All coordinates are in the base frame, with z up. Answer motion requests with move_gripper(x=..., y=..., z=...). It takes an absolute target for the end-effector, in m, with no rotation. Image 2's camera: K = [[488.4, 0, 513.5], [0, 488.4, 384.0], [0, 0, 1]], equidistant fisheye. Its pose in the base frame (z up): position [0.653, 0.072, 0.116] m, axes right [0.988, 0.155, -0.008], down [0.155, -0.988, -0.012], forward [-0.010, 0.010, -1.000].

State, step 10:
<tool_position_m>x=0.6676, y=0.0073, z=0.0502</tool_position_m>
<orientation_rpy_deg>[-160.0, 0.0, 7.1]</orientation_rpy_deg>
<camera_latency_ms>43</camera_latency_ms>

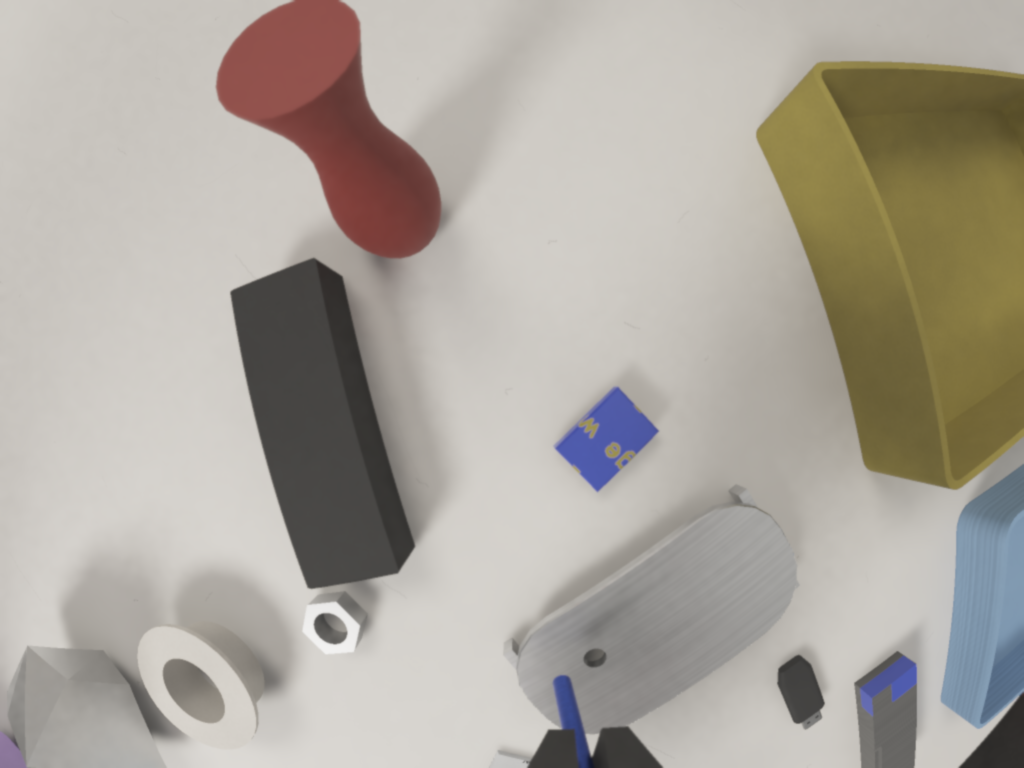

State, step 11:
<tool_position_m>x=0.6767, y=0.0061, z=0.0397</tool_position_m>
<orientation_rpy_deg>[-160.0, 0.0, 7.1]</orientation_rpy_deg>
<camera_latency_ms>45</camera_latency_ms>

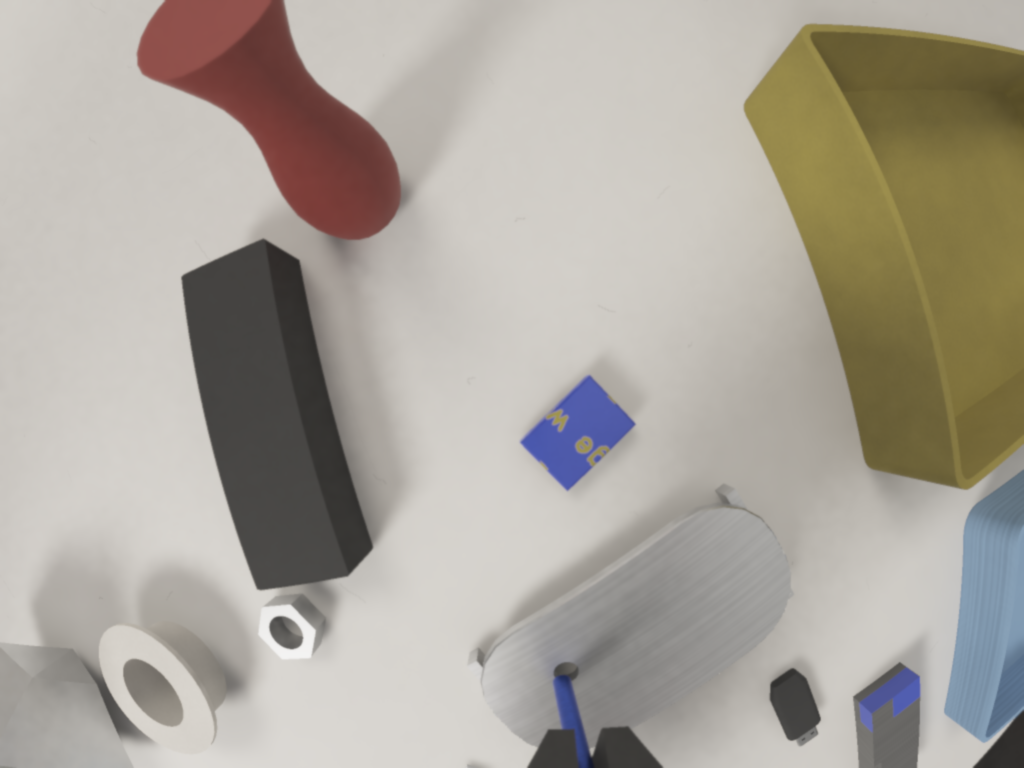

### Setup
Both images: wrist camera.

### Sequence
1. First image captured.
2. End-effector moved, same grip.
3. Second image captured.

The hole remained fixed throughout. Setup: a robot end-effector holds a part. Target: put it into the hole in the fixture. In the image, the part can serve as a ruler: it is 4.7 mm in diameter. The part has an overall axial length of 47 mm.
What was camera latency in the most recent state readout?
45 ms
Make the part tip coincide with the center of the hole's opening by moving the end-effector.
move_gripper(x=0.6772, y=0.0092, z=0.0394)
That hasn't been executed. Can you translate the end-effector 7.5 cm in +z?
move_gripper(x=0.6767, y=0.0061, z=0.1147)
